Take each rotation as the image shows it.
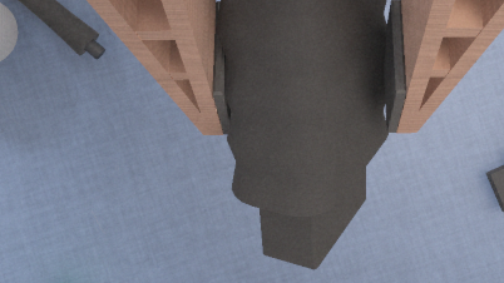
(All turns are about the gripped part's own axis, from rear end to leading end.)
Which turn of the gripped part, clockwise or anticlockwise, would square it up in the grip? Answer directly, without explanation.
Anticlockwise
